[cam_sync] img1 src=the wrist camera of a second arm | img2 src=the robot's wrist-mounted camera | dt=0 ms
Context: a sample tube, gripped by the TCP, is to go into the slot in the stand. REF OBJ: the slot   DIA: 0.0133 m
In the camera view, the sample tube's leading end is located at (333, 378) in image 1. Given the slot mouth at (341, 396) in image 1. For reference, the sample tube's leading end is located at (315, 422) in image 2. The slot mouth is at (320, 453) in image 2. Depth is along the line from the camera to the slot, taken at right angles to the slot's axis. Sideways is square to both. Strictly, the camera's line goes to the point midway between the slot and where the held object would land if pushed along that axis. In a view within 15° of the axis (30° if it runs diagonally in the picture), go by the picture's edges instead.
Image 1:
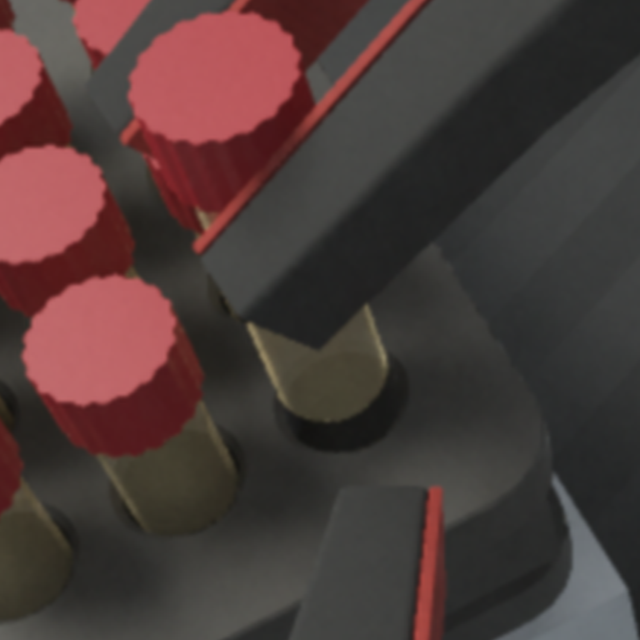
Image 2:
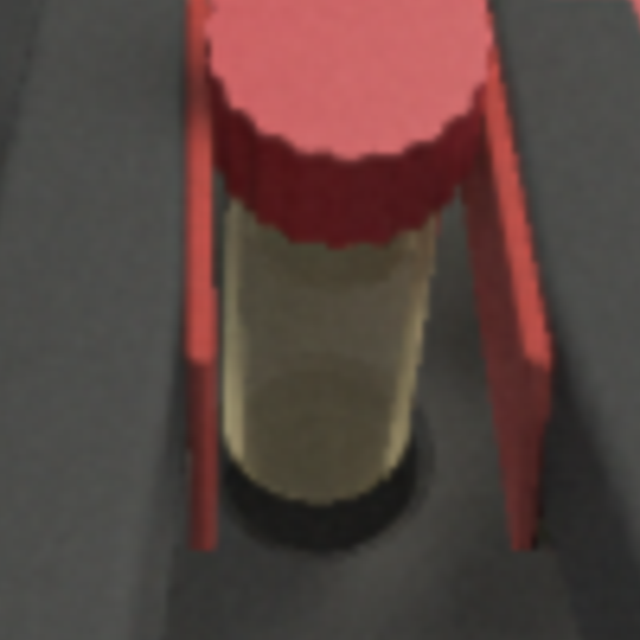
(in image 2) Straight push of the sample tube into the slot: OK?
Yes. It's lined up and straight, so slide it straight in.
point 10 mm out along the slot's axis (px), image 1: (321, 345)
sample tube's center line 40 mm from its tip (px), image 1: (237, 134)
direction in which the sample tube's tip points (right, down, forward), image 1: [0.13, 0.51, 0.85]
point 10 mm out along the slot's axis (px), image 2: (325, 387)
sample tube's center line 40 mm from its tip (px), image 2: (342, 108)
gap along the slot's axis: 4.4 mm
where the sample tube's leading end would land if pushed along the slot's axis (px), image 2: (313, 451)
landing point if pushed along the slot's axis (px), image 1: (342, 400)
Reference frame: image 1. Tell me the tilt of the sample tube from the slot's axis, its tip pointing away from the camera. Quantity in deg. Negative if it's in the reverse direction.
0
